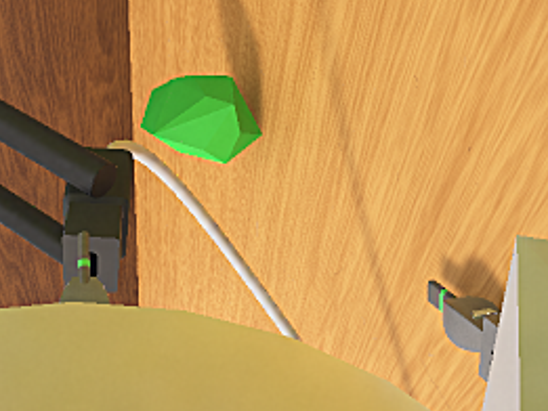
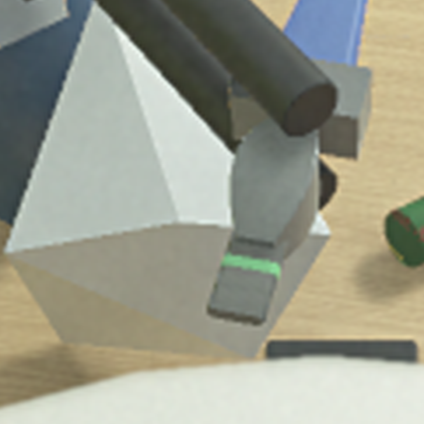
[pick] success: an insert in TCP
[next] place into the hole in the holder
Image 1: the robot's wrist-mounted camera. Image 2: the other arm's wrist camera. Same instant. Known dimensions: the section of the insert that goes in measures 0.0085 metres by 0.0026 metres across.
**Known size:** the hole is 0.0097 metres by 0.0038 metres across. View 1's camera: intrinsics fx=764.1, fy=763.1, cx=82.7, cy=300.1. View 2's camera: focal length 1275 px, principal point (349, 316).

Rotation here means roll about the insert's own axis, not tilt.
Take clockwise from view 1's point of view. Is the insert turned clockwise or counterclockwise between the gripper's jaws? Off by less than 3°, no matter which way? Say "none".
none

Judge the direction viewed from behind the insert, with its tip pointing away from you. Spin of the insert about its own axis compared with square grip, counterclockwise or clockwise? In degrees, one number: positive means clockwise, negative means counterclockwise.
0

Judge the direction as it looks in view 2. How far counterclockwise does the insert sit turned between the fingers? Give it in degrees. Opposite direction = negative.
0
